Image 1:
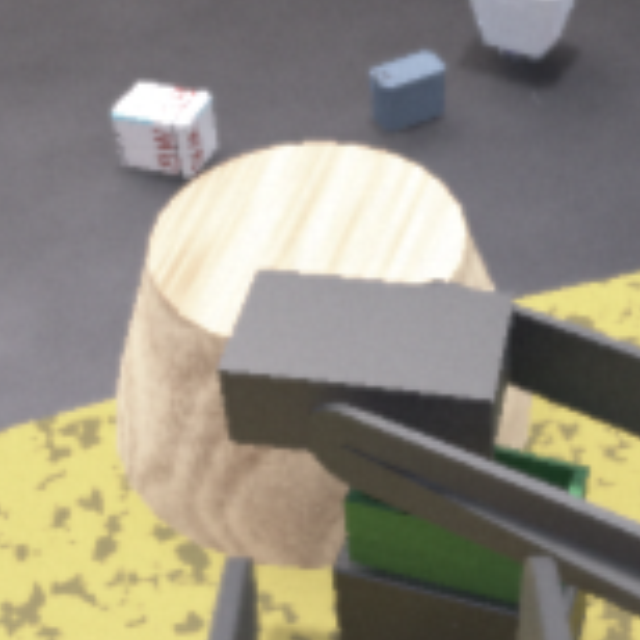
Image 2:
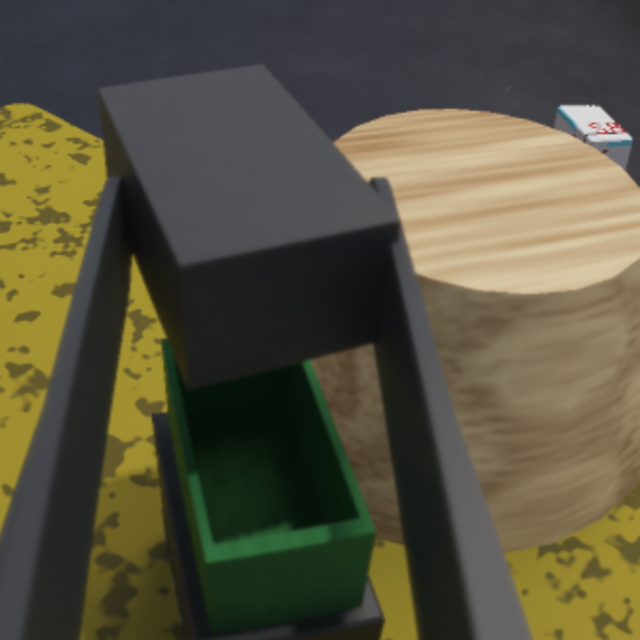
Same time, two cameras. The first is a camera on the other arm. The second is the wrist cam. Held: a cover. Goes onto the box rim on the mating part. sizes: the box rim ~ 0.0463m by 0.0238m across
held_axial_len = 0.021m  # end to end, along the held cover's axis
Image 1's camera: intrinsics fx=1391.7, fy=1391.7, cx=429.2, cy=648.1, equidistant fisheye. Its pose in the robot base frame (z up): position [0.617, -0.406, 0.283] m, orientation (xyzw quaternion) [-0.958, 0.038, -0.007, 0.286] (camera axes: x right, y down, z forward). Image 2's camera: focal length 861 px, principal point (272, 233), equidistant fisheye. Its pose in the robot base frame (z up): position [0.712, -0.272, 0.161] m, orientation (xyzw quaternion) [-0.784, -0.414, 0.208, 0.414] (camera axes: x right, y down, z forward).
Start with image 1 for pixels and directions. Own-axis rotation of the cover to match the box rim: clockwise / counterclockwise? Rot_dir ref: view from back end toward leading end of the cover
clockwise
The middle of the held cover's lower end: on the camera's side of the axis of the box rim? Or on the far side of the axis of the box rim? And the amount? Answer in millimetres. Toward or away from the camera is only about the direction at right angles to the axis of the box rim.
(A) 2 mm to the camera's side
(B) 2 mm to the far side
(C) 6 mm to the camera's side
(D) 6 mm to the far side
D
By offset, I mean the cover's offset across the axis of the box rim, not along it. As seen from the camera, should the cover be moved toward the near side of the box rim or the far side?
near
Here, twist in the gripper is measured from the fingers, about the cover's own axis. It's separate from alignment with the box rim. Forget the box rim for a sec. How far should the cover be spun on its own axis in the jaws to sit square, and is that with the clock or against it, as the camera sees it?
19 degrees with the clock
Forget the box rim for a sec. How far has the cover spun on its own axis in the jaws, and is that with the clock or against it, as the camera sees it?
19 degrees against the clock
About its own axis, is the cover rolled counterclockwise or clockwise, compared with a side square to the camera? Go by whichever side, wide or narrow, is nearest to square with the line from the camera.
clockwise
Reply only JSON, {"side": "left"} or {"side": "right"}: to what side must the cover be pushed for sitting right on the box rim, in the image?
{"side": "right"}
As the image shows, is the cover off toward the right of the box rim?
No
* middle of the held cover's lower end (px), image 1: (372, 404)
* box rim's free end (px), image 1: (468, 482)
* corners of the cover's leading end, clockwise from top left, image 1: (265, 341), (510, 368), (490, 475), (230, 443)
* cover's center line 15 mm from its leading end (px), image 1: (369, 351)
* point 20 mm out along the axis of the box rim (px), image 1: (469, 417)
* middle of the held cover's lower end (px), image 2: (230, 260)
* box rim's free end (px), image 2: (257, 426)
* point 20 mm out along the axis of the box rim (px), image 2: (257, 329)
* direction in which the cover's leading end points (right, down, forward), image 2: [-0.02, 0.82, 0.57]
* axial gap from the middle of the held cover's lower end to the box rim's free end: 17 mm
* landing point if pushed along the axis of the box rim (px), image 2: (232, 341)
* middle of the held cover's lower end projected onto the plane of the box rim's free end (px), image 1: (376, 461)
